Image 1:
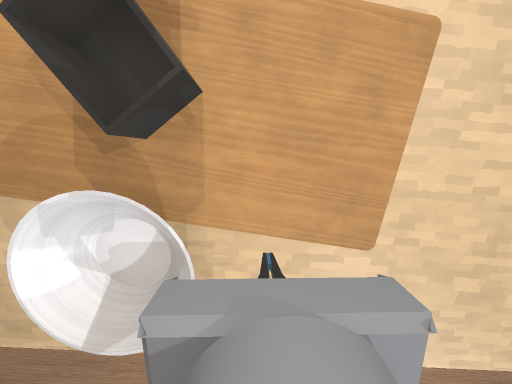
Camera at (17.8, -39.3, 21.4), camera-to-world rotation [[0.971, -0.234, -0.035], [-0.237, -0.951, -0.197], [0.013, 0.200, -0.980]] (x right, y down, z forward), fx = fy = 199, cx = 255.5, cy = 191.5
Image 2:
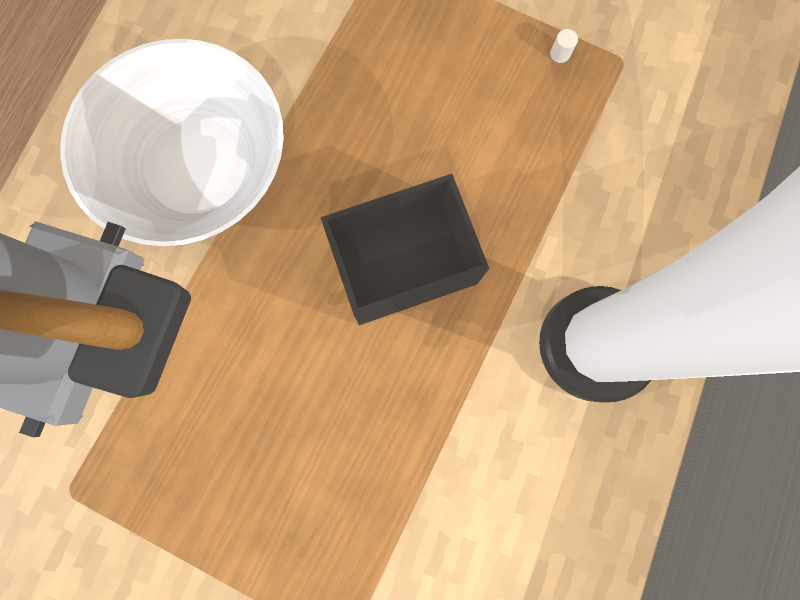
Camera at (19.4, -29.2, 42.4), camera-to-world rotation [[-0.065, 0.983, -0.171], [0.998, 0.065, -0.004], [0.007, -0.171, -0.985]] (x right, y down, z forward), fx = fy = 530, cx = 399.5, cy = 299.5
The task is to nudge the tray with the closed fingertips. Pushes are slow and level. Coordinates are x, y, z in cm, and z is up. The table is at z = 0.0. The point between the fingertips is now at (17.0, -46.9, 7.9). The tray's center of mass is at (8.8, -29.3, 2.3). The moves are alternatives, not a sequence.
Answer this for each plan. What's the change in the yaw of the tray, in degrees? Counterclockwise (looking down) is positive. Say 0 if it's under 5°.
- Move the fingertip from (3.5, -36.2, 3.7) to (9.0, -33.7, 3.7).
19
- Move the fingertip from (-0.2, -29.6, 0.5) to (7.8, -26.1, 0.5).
-39
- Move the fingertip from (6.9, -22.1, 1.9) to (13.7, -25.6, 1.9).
-33
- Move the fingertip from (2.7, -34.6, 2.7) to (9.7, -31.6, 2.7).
31
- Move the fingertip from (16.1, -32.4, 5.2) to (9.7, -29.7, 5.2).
-16
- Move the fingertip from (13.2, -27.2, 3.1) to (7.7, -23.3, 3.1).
22
